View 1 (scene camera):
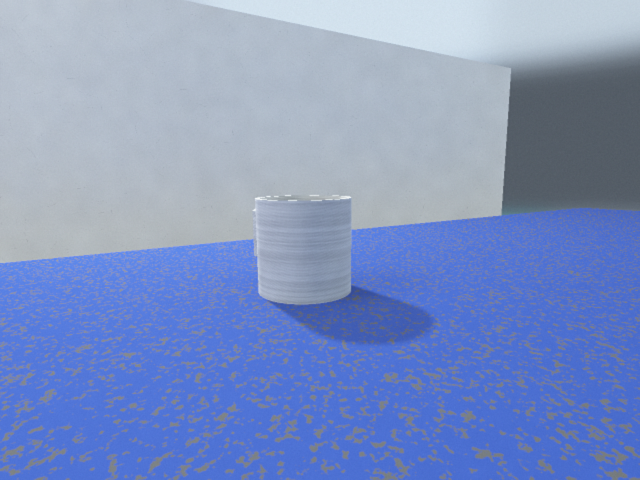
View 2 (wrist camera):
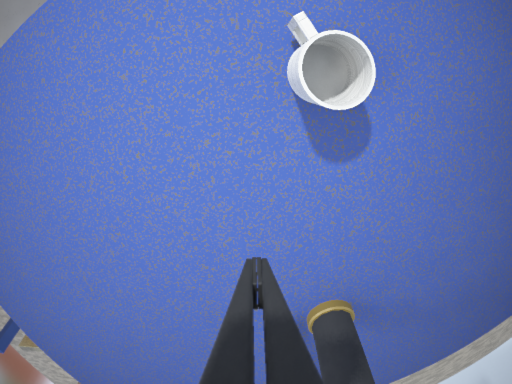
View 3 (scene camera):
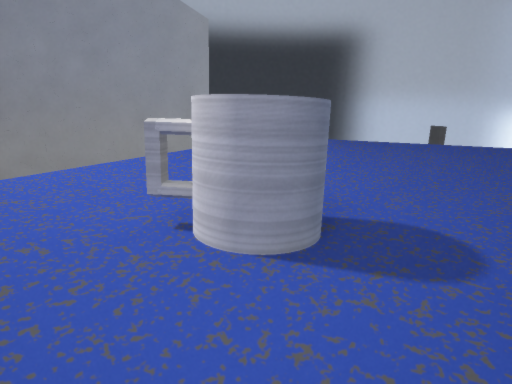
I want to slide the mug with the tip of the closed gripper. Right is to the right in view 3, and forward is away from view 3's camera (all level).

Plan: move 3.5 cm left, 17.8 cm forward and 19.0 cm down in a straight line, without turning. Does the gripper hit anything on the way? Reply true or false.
true
